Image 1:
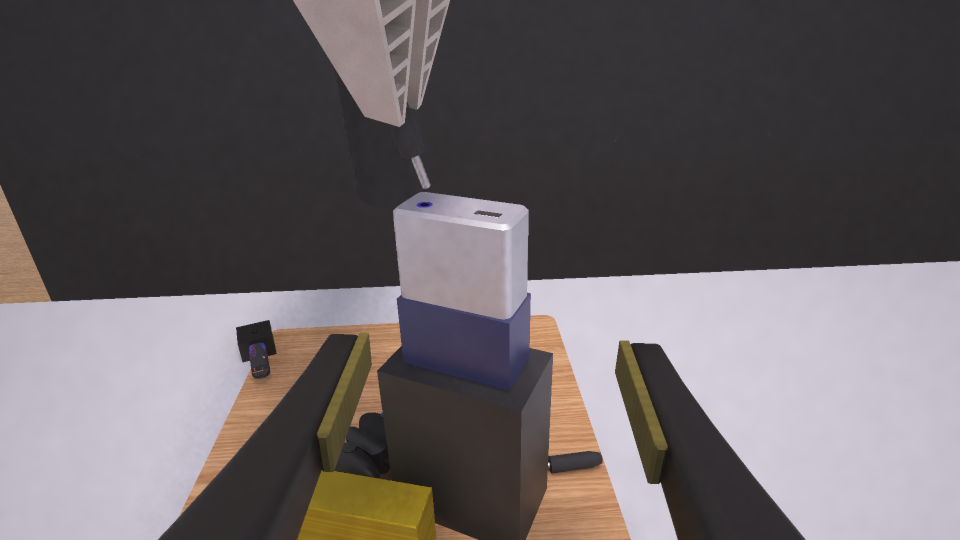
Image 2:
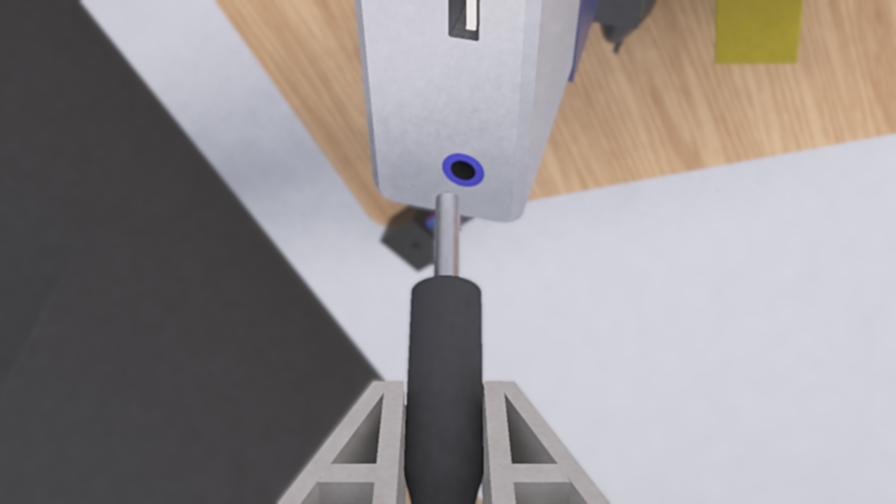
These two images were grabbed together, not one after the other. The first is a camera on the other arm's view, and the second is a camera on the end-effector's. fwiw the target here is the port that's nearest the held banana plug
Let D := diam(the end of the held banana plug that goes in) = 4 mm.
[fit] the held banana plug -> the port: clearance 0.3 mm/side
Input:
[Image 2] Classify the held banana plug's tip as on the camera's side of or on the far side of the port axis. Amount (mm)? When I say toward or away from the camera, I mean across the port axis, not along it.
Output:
camera's side, 1.8 mm
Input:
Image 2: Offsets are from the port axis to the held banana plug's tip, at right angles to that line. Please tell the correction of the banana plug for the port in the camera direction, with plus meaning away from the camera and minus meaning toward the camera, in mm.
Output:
+1.8 mm
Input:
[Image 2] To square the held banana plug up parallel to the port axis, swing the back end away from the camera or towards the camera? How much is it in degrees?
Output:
towards, 4.5°
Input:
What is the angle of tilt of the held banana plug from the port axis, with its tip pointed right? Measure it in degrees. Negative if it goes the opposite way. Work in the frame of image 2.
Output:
-17.5
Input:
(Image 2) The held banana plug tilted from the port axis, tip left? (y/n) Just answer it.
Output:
yes
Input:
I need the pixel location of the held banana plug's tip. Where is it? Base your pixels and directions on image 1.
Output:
(426, 187)
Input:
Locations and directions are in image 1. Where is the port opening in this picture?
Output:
(424, 204)
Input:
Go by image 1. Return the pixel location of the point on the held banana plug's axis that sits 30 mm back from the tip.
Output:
(403, 127)
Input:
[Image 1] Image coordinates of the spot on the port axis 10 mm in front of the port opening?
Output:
(423, 184)
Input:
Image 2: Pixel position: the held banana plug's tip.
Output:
(447, 196)
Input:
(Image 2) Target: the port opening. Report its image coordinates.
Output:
(463, 170)
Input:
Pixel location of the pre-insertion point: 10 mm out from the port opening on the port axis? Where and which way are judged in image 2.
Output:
(446, 210)
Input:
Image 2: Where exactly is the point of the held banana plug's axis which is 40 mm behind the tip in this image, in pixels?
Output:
(444, 435)
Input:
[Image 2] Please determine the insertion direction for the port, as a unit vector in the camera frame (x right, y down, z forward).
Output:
[0.29, -0.71, 0.65]
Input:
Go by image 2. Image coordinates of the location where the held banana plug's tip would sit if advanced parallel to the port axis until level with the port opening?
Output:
(462, 161)
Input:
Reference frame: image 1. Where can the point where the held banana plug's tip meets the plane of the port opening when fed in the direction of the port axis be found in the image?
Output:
(428, 205)
